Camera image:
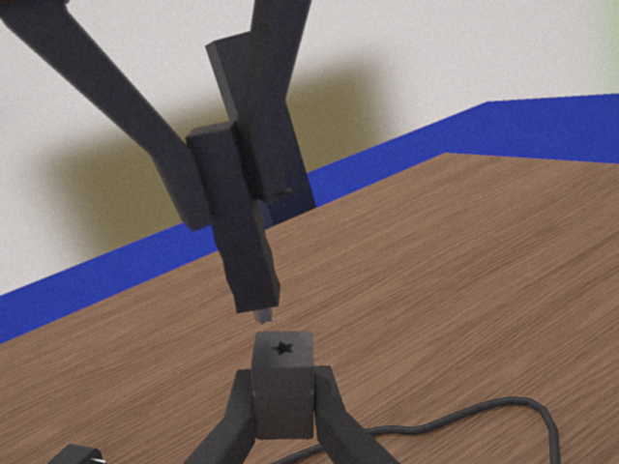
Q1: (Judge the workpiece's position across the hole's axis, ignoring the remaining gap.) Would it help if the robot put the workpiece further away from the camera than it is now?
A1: No
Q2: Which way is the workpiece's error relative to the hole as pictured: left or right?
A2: Left
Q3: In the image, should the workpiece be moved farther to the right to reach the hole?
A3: Yes
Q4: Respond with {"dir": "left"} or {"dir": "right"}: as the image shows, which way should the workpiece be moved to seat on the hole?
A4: {"dir": "right"}
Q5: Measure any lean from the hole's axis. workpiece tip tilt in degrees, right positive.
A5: 11
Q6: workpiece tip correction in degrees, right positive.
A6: -11
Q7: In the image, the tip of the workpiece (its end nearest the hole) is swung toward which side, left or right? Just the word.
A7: right
